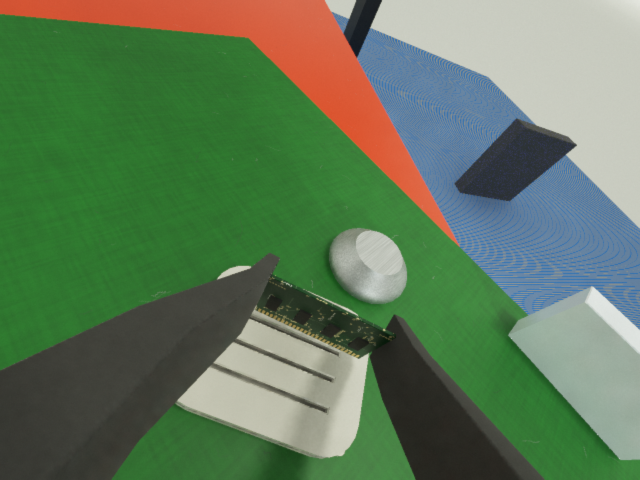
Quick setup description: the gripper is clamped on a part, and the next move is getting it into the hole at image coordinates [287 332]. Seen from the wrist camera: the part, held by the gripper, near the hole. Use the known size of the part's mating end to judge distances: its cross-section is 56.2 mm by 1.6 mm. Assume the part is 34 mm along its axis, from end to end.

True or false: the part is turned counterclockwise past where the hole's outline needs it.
False

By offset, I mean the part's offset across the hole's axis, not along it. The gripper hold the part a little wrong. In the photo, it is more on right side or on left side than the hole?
Right side

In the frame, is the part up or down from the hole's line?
It's down from the line in the frame.

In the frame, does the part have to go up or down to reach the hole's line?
It has to go up in the frame.

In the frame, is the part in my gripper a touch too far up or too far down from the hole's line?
down

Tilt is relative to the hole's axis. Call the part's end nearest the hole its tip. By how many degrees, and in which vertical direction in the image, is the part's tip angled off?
2° up

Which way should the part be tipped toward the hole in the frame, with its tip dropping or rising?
dropping

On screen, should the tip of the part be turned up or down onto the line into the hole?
down
